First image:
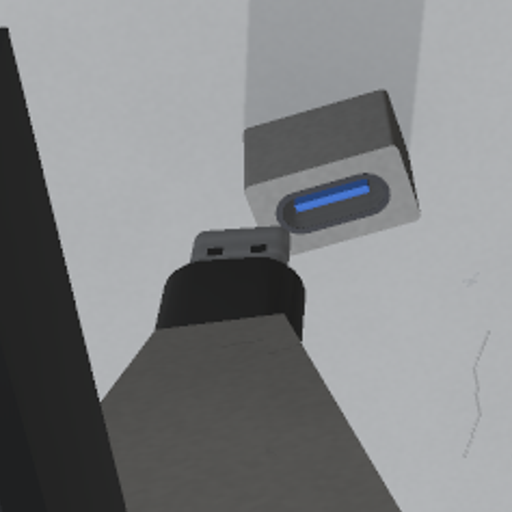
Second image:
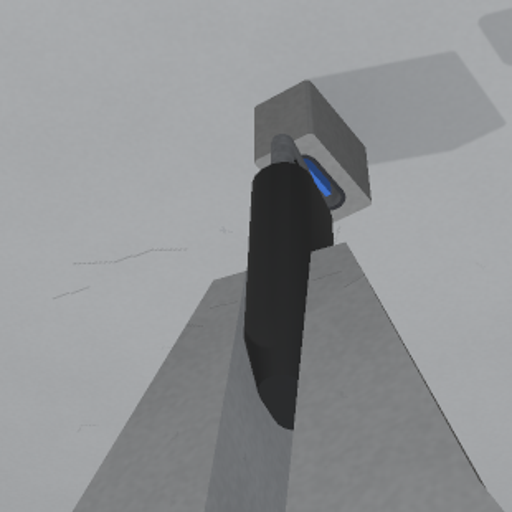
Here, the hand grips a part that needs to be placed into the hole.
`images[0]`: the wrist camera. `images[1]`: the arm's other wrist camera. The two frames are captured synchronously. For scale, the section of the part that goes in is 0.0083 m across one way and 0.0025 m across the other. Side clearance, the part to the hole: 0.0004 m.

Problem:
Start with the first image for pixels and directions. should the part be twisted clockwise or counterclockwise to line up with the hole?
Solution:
counterclockwise
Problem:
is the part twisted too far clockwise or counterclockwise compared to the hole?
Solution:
clockwise
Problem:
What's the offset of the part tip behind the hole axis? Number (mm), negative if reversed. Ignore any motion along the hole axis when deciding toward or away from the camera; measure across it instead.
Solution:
0.2
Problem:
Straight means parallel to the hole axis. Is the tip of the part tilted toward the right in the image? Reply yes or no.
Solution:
yes
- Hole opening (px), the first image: (332, 203)
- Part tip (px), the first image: (242, 238)
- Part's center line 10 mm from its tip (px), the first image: (231, 313)
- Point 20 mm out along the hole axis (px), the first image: (348, 353)
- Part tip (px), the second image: (292, 161)
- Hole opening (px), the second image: (314, 183)
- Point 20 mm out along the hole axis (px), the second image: (322, 313)
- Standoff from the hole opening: 4.2 mm
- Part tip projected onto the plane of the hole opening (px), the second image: (291, 136)
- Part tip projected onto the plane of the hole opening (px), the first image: (242, 210)
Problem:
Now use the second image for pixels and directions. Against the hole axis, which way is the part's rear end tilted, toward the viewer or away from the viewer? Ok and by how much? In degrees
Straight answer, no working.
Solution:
5° toward
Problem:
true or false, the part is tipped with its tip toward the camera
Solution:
false
